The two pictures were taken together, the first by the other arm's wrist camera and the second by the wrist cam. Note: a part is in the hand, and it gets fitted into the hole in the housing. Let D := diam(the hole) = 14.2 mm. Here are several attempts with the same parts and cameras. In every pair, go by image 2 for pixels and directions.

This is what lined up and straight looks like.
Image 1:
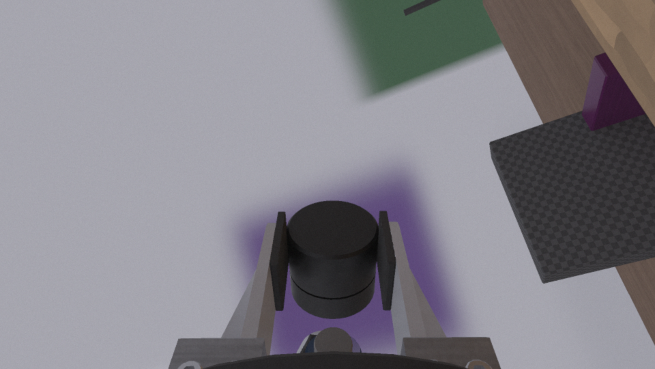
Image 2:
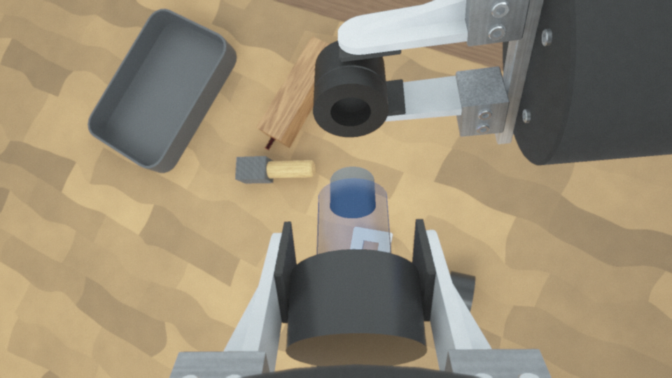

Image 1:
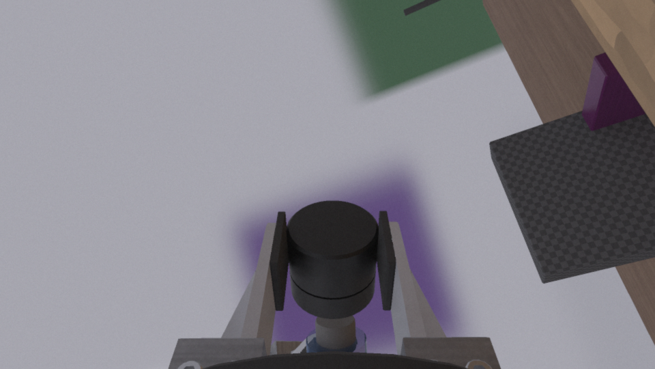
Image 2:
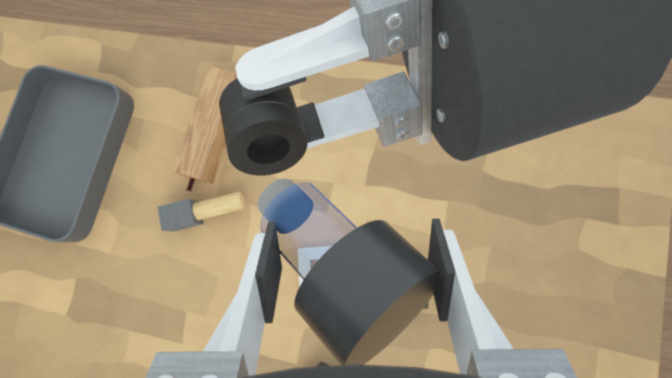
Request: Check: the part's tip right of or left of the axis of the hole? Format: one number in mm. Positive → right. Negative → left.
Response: -1.3
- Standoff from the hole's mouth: 18.0 mm
